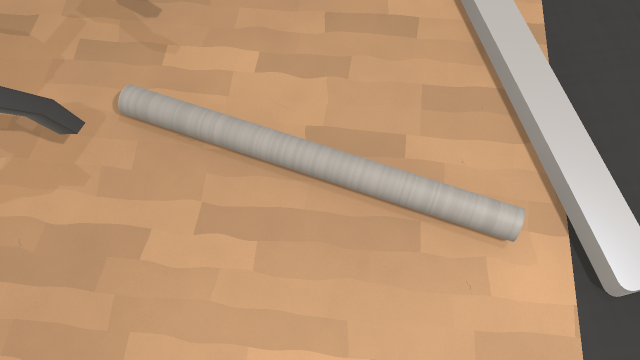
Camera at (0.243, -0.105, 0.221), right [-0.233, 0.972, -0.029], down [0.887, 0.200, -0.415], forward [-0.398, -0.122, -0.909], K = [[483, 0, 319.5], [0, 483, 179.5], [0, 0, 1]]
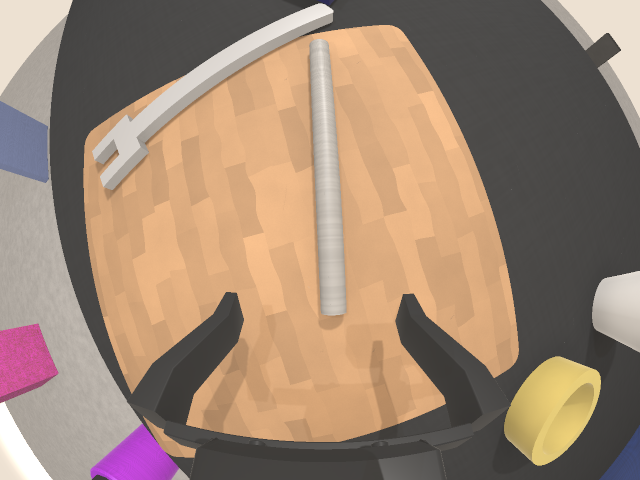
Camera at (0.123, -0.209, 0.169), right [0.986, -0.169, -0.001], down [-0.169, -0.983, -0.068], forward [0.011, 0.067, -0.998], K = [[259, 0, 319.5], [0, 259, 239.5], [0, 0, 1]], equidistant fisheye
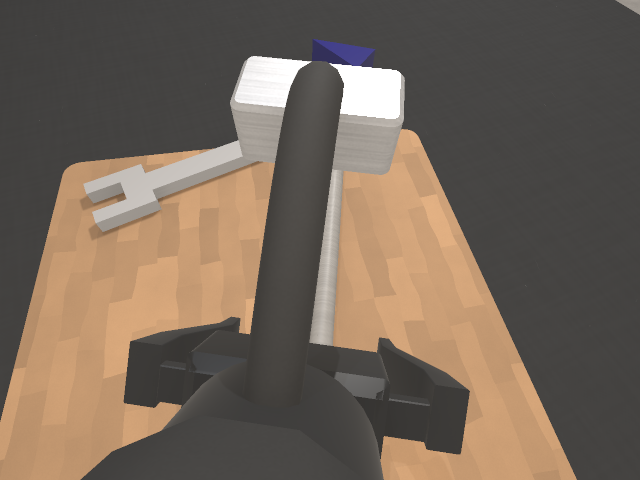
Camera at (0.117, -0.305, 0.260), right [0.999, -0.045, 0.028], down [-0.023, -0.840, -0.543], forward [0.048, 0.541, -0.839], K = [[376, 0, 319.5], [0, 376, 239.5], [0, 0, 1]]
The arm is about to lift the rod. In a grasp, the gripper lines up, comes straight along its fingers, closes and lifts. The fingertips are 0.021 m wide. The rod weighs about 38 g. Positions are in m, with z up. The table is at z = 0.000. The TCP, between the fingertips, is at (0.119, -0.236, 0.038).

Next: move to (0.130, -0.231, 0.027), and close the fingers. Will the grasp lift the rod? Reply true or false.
false

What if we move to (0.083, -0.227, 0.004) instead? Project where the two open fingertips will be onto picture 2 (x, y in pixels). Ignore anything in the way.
(205, 291) and (327, 296)

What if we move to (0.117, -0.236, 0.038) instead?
(237, 307) and (395, 309)

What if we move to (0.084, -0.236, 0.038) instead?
(184, 313) and (333, 321)

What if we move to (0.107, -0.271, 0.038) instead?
(235, 369) and (385, 372)

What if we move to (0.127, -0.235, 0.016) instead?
(265, 297) and (401, 297)

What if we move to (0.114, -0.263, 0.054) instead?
(234, 367) and (404, 368)
